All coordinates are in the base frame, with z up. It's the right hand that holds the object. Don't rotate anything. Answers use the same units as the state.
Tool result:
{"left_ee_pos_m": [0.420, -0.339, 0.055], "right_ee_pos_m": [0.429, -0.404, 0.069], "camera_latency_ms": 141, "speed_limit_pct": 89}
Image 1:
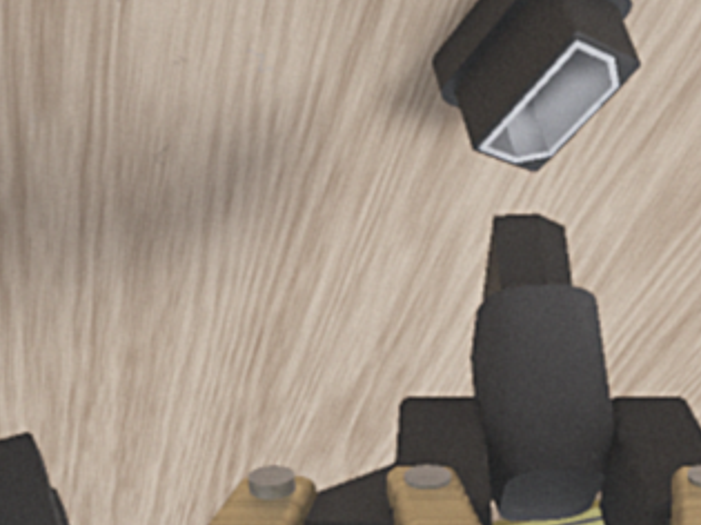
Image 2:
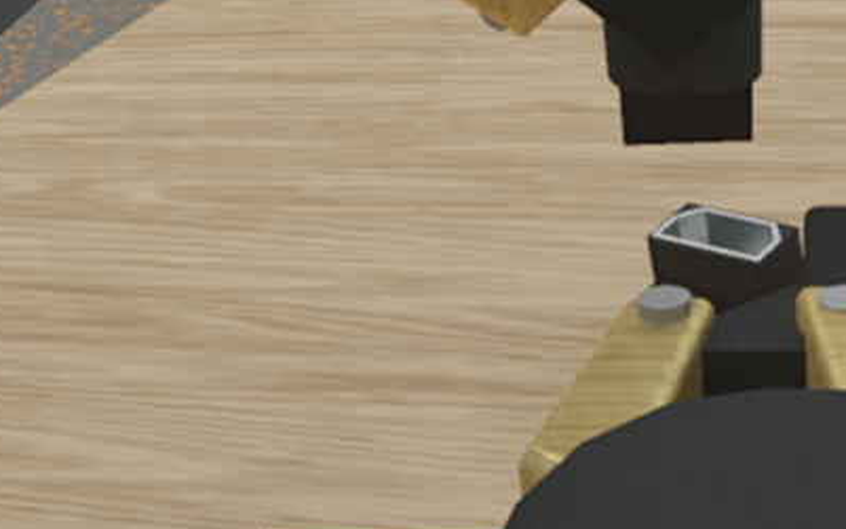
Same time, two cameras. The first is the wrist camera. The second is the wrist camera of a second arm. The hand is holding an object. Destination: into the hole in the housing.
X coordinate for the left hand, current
0.420 m
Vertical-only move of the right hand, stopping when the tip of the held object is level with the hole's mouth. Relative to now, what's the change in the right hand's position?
[0.000, 0.000, -0.026]
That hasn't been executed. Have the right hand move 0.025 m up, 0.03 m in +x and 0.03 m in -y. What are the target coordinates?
[0.459, -0.434, 0.094]
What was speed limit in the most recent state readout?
89%
